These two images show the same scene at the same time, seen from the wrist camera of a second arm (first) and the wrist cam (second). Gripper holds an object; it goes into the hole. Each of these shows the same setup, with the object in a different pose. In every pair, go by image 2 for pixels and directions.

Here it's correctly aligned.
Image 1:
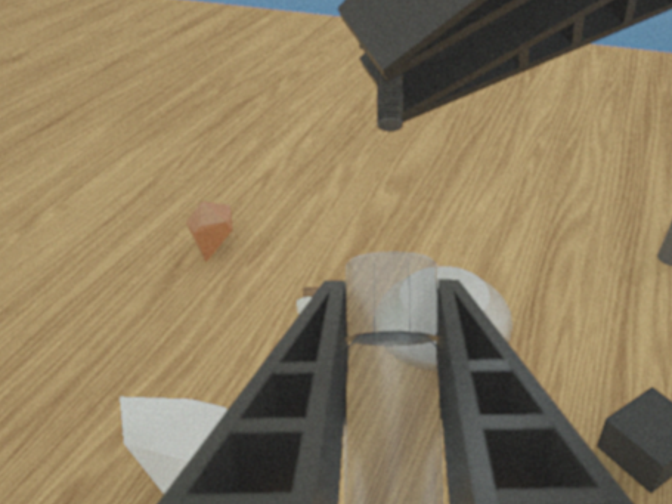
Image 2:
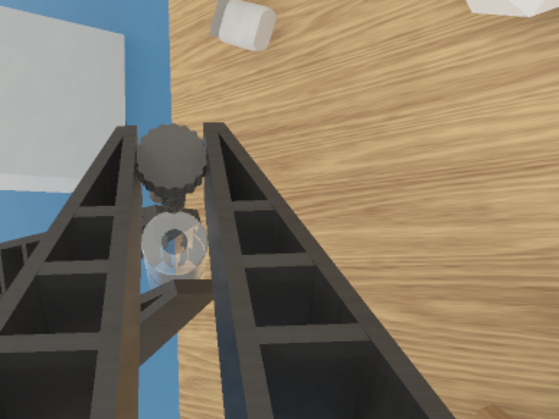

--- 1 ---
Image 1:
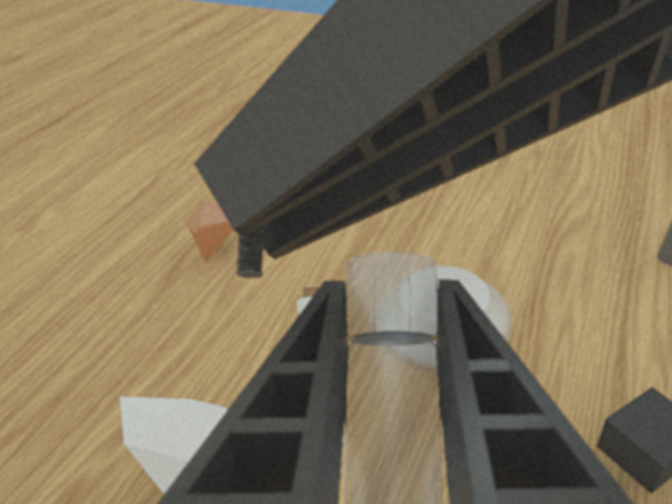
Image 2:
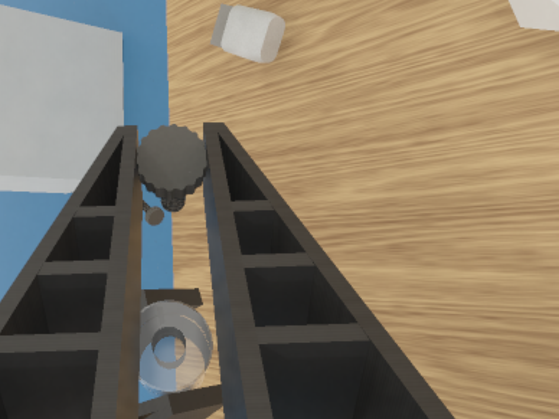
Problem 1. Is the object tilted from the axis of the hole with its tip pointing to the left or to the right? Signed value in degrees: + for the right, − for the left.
0
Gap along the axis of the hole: 0.2 mm
